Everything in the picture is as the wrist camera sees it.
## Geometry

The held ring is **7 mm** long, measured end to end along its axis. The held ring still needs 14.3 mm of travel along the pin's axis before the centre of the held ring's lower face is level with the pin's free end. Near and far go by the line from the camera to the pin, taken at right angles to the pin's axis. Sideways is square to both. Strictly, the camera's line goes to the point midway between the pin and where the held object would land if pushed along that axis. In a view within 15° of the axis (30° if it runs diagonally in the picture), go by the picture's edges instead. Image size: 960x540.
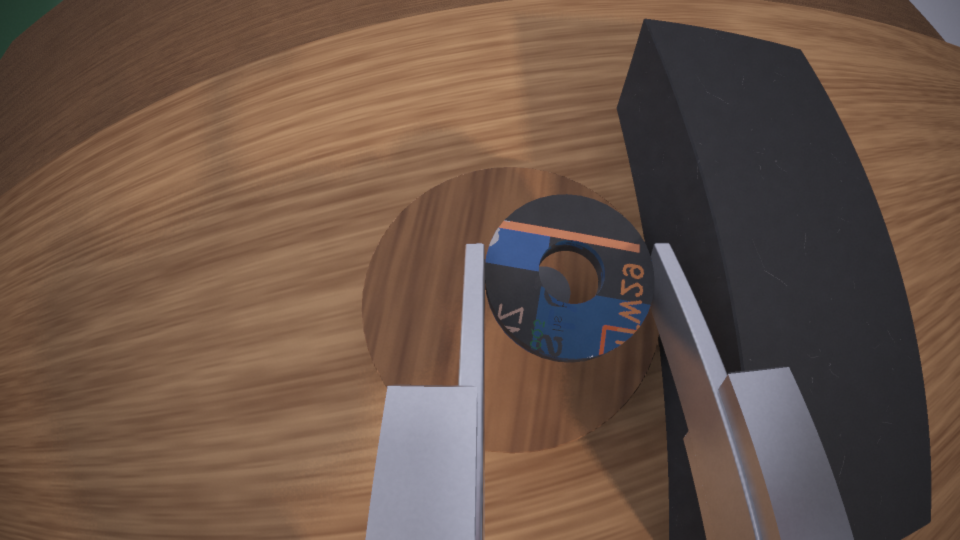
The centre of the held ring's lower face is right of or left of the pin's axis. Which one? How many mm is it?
5.0 mm right
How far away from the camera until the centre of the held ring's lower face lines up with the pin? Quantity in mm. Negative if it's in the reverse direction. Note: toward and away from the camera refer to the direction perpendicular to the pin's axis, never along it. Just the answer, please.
+0.2
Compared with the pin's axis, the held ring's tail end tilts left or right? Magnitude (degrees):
1° right
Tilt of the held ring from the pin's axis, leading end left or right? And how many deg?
1° left
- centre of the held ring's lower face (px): (567, 280)
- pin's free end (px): (543, 291)
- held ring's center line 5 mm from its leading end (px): (570, 274)
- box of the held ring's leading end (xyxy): [485, 207, 644, 362]
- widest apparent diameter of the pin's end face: 54 px
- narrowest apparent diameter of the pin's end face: 50 px
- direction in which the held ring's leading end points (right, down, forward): [0.02, 0.32, 0.95]
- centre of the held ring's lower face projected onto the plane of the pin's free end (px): (559, 298)
